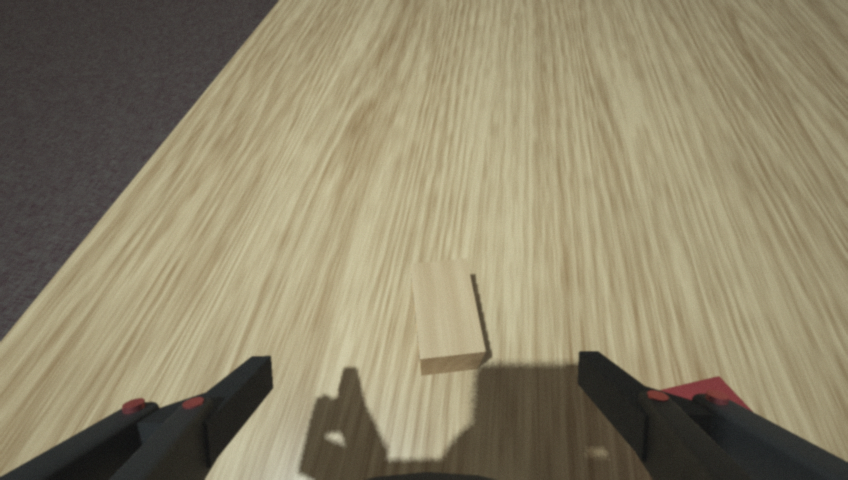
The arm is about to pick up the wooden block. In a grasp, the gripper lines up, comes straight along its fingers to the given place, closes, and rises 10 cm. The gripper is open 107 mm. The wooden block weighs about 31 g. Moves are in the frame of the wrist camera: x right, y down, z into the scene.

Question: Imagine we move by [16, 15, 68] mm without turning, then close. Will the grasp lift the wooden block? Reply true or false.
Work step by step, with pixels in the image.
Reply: Open fingertips: [355, 353] and [553, 350]
Their height above the table: 6 mm
Way in: clear.
The fingers overlap it by 24 mm from their tips.
Width at the pads: 31 mm
Once gripped, the pads press on it head-on.
Weight: about 31 g
Center of mass: [443, 316]
The pads can hold that.
Answer: true
